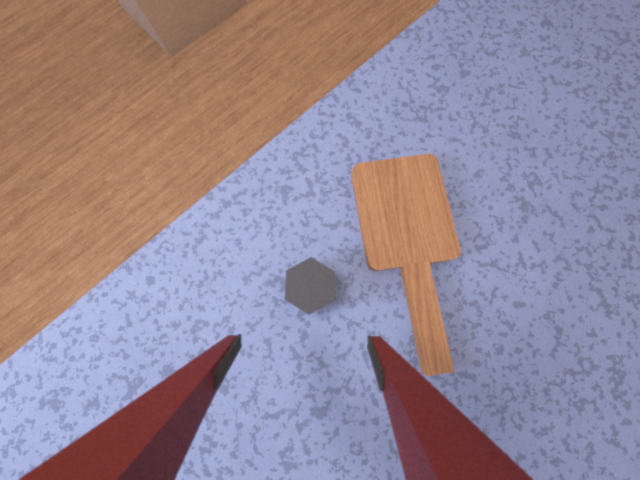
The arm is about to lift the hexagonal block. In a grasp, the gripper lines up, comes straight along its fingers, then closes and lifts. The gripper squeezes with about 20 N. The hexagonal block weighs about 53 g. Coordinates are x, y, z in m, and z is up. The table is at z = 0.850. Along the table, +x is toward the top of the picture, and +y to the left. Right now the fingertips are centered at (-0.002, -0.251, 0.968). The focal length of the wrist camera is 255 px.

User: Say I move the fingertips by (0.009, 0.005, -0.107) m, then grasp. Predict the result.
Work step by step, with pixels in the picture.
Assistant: Open fingertips: (271, 310) and (343, 310)
Their height above the table: 0.011 m
Way in: clear.
The fingers overlap it by 0.017 m from their tips.
They meet a corner or a slope.
That's too steep for friction to hold.
Answer: It slips out as the fingers close.

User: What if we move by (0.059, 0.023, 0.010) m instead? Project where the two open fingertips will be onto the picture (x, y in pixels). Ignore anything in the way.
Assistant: (201, 233) and (324, 233)

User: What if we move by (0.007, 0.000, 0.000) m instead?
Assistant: (242, 326) and (366, 327)

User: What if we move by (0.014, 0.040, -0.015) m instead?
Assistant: (187, 312) and (297, 312)

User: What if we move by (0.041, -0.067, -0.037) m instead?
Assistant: (352, 271) and (448, 272)

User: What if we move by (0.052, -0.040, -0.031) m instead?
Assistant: (315, 256) and (413, 256)

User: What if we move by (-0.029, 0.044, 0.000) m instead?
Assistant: (157, 397) and (286, 398)

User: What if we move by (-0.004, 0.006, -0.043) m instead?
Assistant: (251, 334) and (348, 335)

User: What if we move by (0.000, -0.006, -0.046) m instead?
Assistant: (269, 328) and (364, 329)
